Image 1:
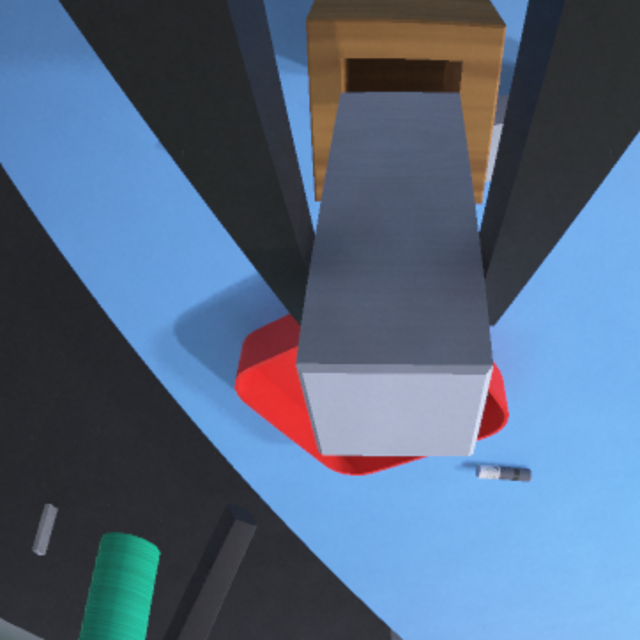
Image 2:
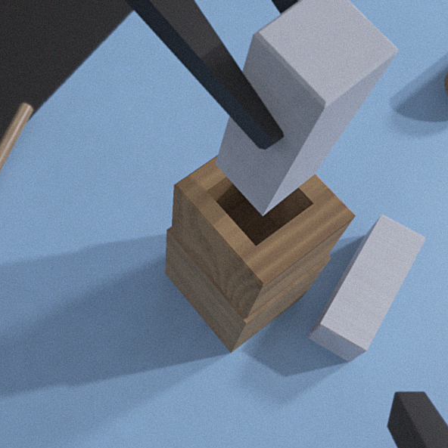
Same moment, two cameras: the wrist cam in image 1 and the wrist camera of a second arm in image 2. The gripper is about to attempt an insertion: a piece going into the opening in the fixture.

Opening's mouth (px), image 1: (399, 112)
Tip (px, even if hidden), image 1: (400, 138)
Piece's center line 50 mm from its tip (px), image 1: (397, 310)
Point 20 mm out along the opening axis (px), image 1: (401, 150)
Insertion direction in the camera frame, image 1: [-0.02, -0.74, 0.68]
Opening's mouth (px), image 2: (260, 197)
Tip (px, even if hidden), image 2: (264, 170)
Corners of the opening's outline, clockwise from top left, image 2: (206, 190), (263, 150), (313, 203), (255, 246)
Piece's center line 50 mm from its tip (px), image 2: (303, 88)
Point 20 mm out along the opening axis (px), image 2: (269, 169)
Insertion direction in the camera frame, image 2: [-0.02, 0.32, 0.95]
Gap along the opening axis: 1.78 cm
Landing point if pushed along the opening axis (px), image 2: (256, 194)
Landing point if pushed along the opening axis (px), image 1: (398, 106)

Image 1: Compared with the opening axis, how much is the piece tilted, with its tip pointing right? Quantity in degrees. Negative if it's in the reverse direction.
2

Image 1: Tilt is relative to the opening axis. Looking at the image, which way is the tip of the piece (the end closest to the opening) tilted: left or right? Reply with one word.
right

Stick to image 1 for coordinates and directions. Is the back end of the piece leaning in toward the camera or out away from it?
away

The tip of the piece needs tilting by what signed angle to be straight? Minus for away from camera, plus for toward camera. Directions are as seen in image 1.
-5°

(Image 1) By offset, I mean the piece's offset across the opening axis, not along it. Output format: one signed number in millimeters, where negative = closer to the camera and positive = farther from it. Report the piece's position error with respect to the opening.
-1.7

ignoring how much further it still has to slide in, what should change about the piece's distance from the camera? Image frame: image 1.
make it farther

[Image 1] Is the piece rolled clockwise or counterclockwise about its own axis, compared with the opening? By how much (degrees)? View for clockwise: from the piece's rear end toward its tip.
Counterclockwise, 2°

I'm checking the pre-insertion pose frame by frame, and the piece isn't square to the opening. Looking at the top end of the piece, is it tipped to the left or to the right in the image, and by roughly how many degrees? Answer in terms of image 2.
To the right, about 4°
